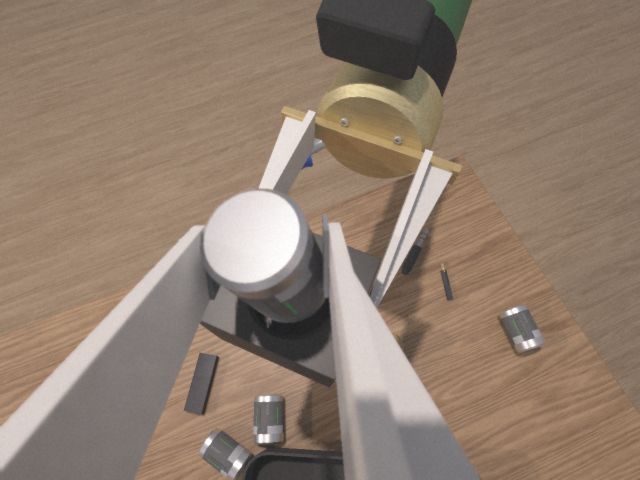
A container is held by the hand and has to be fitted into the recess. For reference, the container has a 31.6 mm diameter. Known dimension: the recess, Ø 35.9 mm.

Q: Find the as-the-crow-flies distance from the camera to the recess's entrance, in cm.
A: 16.8 cm

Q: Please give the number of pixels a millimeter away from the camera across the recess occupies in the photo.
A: 2.3

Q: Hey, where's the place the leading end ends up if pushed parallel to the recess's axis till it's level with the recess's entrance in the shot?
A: (292,291)

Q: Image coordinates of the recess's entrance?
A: (293,291)

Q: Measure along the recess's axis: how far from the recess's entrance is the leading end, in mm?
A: 12.4 mm

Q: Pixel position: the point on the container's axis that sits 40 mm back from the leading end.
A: (259,245)

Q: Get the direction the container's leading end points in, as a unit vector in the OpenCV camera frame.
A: [0.19, 0.36, 0.91]

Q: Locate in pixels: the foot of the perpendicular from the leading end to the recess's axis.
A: (291,282)

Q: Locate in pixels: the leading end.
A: (290,282)

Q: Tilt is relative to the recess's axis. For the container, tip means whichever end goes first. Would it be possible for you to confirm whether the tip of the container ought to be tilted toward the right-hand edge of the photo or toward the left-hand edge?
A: It ought to be tilted toward the left-hand edge.

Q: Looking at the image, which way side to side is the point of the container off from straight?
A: Right

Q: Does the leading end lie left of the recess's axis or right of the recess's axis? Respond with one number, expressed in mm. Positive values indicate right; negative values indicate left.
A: -0.2

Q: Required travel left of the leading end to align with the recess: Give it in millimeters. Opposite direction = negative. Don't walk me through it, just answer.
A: -0.2

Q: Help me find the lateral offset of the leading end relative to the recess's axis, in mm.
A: 0.3 mm
